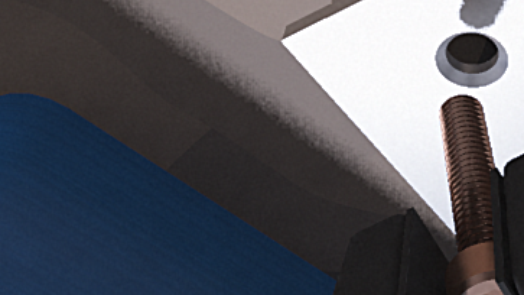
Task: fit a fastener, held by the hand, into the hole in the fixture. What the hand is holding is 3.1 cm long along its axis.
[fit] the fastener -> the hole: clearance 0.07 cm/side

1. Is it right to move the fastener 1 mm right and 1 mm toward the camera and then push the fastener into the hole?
No. That move goes the wrong way. Tilt the fastener's rear end 9 degrees left and 5 degrees away from the camera, pivoting on its tip. Shift the fastener 1 mm right and 1 mm away from the camera. Then slide it straight in.
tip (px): (460, 111)
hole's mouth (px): (471, 60)
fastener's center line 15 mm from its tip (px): (475, 194)
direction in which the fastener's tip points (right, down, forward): [-0.08, -0.49, 0.87]
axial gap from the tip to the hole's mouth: 12 mm
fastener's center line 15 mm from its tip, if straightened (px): (454, 201)
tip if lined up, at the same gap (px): (468, 119)
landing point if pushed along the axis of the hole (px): (464, 52)
